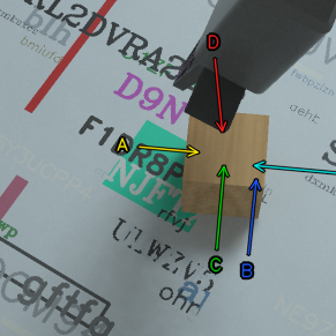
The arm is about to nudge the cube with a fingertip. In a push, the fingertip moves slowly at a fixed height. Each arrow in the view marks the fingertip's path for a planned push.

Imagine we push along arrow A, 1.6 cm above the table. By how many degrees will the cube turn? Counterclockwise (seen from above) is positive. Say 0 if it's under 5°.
-16
